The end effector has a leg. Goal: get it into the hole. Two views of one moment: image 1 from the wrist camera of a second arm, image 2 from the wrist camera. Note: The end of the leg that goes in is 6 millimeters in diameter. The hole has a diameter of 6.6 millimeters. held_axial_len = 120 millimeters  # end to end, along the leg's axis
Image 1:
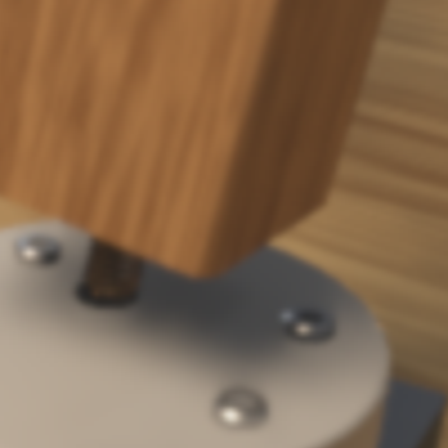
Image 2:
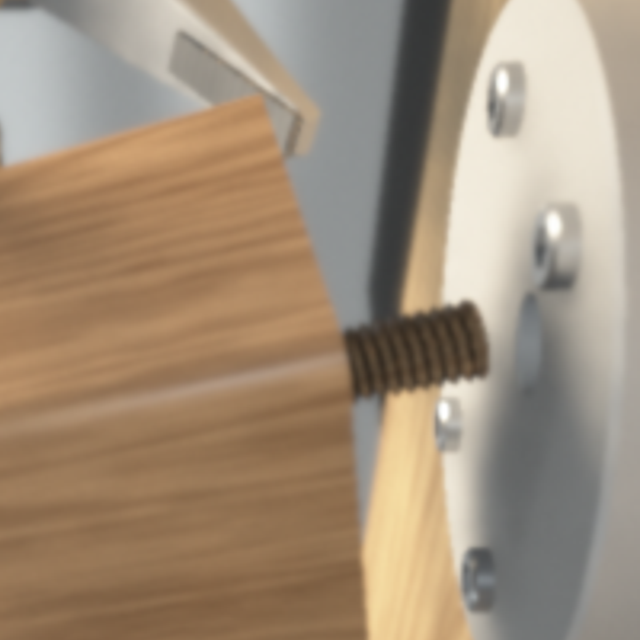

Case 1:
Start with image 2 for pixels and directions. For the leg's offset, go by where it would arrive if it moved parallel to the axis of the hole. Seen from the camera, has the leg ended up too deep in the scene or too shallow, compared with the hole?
Too deep
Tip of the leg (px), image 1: (109,284)
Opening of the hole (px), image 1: (106,293)
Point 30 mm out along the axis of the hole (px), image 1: (122,9)
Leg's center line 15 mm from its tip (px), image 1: (143,145)
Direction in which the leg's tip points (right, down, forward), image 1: [-0.18, 0.85, 0.49]
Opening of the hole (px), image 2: (527,343)
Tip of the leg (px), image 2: (478,338)
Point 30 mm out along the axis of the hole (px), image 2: (81,359)
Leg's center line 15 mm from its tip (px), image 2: (259,384)
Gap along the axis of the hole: 2.5 mm
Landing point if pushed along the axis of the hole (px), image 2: (517,337)
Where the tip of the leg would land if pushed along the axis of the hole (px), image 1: (108,306)
